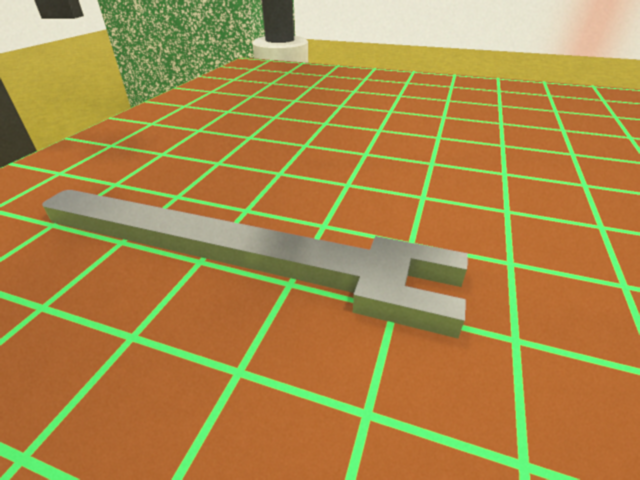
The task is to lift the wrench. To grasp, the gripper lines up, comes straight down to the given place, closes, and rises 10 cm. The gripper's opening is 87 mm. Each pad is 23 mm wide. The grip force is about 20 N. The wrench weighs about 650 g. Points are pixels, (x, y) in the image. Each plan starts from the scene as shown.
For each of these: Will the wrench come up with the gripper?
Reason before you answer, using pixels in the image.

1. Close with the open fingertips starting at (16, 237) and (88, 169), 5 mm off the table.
Way in: clear.
The fingers overlap it by 8 mm from their tips.
They meet a corner or a slope.
That's too steep for friction to hold.
Answer: No.

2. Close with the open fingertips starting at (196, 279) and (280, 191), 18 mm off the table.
Way in: clear.
Between the pads: nothing. They close 6 mm short of it.
Answer: No.

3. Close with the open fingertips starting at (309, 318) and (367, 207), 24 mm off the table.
Way in: clear.
Between the pads: nothing. They close 11 mm short of it.
Answer: No.
